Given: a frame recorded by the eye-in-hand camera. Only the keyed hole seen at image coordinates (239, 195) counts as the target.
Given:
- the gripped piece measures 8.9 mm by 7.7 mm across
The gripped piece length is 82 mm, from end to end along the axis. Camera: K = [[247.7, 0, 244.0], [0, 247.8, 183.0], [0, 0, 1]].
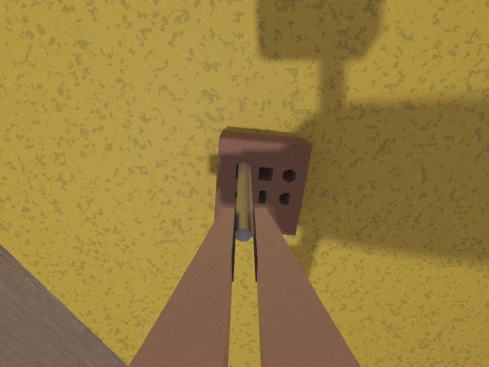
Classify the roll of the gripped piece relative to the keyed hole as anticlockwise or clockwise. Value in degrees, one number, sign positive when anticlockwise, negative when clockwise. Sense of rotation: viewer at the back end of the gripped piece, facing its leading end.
+5
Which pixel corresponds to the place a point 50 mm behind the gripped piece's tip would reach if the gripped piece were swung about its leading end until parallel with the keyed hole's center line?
(243, 191)
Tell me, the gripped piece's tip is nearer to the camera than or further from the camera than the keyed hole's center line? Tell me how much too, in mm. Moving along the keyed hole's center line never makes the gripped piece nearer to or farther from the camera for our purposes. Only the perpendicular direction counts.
nearer, 28.1 mm
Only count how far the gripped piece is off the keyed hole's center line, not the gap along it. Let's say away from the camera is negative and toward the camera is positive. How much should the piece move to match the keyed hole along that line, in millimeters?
-28.1 mm
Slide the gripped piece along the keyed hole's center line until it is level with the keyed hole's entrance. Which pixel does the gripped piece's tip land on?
(243, 163)
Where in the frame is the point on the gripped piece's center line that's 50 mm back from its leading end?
(243, 200)
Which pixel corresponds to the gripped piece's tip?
(243, 166)
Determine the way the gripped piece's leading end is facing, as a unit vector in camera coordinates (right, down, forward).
[0.00, -0.46, 0.89]
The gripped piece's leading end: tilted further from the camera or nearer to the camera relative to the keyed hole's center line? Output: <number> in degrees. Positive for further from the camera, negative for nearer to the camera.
-7
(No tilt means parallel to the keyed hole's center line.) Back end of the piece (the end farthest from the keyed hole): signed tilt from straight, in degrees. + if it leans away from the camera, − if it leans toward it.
7°
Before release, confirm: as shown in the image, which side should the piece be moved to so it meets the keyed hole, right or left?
Left
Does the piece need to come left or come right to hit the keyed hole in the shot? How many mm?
Left, 2.7 mm
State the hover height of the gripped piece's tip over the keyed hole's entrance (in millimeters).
10.1 mm
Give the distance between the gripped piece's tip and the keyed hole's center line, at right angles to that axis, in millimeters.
28.2 mm
